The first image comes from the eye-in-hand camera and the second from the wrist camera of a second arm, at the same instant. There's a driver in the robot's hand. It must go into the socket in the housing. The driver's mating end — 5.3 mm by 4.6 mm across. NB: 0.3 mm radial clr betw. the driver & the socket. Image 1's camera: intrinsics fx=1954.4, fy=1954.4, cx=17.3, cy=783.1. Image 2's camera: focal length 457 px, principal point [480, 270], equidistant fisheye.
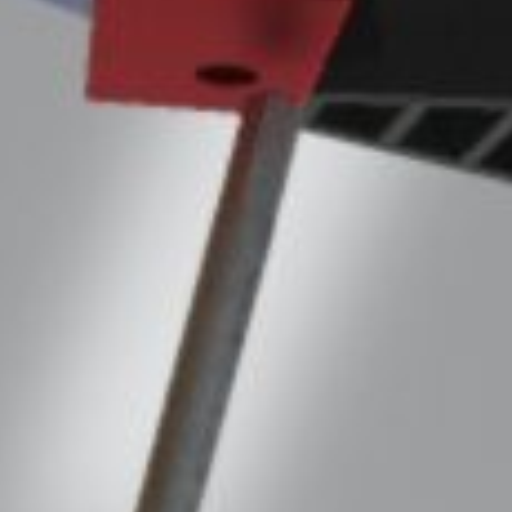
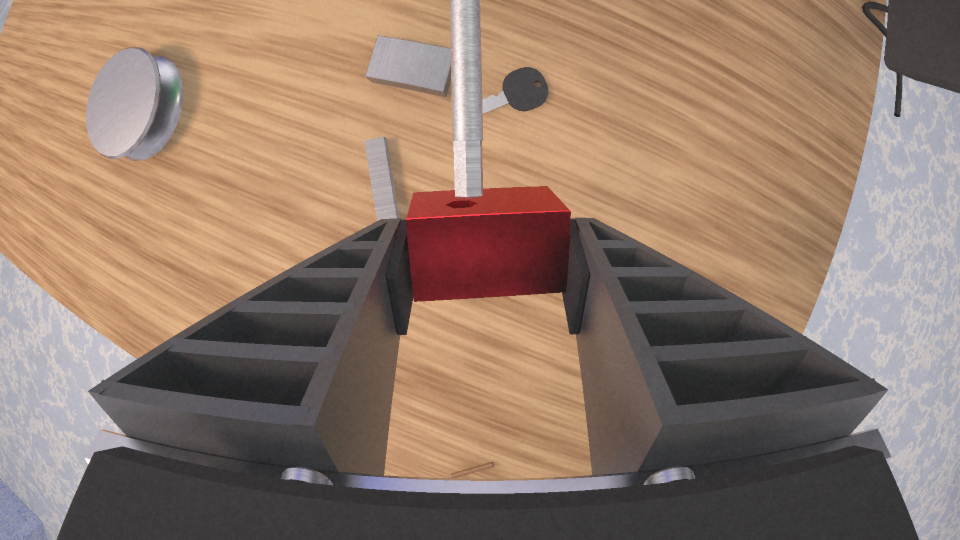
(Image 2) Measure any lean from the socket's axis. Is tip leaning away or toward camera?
toward

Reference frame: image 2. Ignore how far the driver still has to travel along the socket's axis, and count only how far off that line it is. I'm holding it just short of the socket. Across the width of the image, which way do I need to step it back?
To the left.

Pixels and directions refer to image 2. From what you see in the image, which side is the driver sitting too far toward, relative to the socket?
The right

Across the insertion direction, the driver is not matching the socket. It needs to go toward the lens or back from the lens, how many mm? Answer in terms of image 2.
Back from the lens, 4.2 mm.
